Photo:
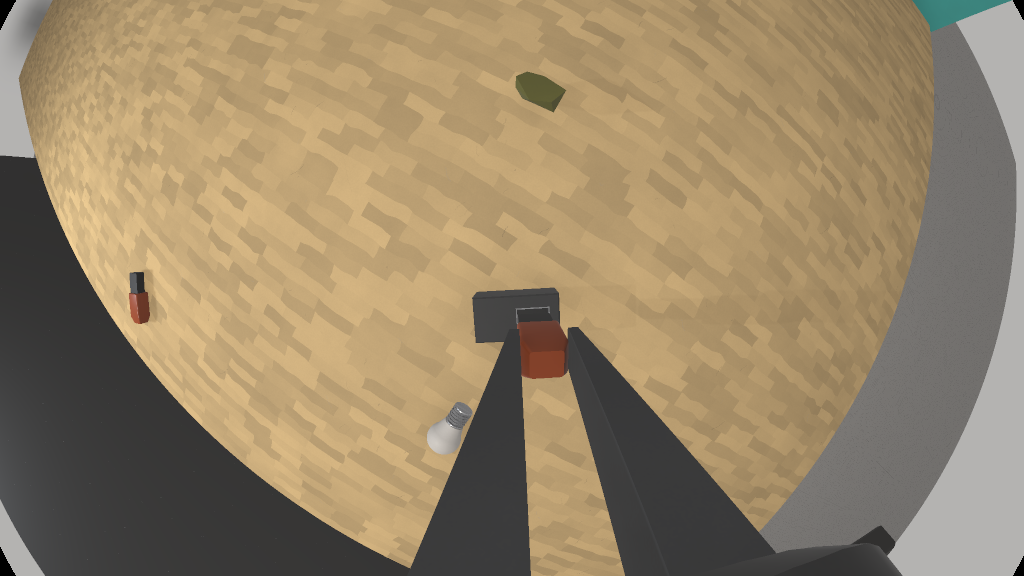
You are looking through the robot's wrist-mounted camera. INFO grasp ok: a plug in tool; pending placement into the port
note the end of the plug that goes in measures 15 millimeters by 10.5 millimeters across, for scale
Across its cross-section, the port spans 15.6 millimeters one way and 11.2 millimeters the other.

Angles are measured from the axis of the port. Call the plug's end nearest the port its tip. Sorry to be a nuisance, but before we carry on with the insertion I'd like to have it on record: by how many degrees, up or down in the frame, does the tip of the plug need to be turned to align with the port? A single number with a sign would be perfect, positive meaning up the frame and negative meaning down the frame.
-6°

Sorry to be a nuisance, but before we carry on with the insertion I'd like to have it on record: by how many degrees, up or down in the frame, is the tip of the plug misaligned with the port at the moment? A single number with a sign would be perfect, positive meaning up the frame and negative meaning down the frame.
+6°

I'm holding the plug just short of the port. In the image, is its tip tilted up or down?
Up

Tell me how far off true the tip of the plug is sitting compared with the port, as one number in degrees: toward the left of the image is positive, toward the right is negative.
3°

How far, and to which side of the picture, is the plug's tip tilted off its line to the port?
3° to the left

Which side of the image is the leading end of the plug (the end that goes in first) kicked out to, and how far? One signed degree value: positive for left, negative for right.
3°
